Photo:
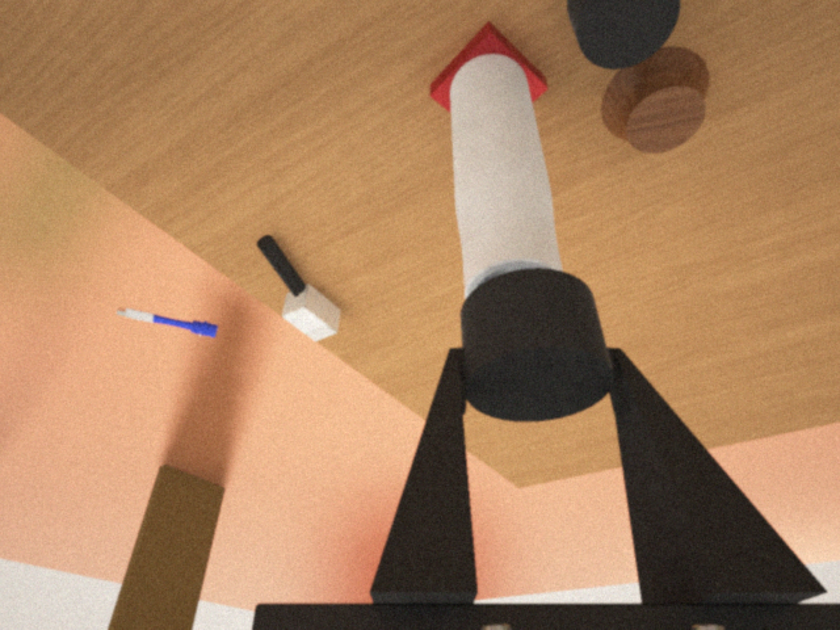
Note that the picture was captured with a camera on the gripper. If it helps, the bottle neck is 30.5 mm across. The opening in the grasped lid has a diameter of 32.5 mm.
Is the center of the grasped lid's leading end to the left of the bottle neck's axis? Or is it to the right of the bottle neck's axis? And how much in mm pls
2.5 mm right
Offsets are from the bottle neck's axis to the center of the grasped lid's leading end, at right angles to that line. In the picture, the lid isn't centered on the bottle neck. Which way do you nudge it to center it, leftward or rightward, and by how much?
Leftward, 2.5 mm
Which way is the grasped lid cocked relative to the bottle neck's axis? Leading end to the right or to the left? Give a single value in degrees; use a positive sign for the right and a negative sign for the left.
-1
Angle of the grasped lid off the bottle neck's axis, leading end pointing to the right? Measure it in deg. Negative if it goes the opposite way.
-1
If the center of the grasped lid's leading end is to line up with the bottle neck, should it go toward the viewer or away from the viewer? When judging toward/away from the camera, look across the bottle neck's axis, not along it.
Away
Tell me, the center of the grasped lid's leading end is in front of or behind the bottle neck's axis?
In front
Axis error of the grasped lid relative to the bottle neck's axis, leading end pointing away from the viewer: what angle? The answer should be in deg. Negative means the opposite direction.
0
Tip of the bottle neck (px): (514, 294)
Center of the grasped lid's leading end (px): (526, 312)
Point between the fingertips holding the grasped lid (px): (533, 352)
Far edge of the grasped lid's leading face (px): (530, 348)
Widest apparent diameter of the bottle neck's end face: 97 px
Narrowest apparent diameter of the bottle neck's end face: 61 px
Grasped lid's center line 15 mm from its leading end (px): (533, 358)
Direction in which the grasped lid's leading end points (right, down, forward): [0.00, -0.79, 0.61]
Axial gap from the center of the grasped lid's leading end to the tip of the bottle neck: 14.4 mm
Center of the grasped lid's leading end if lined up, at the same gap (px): (519, 332)
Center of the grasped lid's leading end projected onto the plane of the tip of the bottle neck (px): (520, 273)
